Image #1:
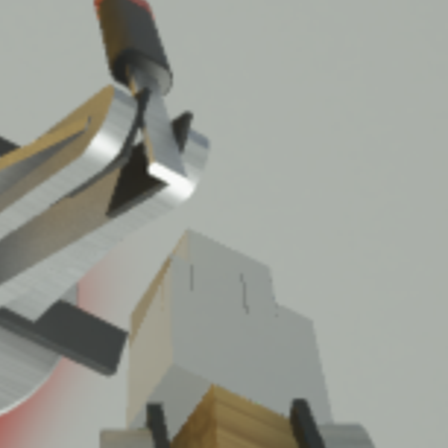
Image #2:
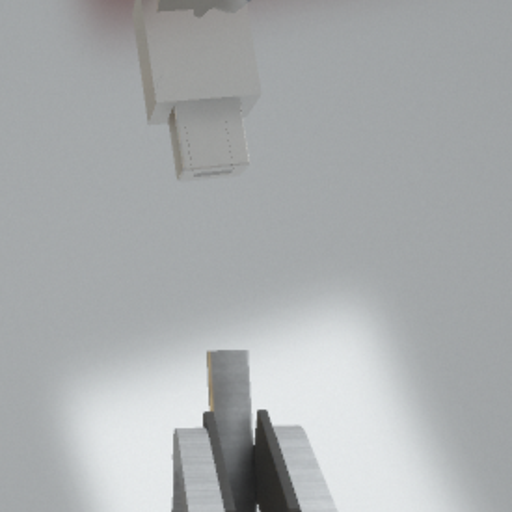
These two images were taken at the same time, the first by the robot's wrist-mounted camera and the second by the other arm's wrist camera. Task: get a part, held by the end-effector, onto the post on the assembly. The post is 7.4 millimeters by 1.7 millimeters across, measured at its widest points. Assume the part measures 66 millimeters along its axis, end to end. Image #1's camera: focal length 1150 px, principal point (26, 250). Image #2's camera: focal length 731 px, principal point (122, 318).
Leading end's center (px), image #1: (216, 266)
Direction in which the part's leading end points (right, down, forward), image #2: [0.13, 0.98, -0.13]
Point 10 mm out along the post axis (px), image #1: (177, 205)
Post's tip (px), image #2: (227, 350)
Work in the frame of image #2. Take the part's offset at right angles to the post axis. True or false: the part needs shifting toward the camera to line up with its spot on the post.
True
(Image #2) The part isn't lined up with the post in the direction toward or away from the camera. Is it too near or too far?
Too far
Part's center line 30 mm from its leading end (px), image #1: (227, 398)
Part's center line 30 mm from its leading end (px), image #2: (190, 27)
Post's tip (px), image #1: (169, 176)
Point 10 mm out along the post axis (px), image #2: (224, 295)
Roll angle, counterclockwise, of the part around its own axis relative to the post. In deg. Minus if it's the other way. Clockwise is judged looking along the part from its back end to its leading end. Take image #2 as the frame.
5
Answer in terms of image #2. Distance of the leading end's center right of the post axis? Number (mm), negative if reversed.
-1
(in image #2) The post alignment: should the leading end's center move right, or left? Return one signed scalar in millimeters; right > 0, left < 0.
1
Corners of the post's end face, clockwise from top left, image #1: (154, 162), (190, 182), (185, 190), (148, 170)
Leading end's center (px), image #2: (213, 173)
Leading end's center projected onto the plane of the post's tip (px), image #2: (222, 353)
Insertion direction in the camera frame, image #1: [-0.02, -0.50, 0.86]
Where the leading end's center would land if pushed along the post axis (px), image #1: (182, 157)
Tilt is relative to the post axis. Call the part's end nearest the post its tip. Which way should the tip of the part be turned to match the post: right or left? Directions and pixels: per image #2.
Left
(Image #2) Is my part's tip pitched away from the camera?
Yes.
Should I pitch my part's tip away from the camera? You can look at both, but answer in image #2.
No.
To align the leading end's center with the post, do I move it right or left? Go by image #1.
Left
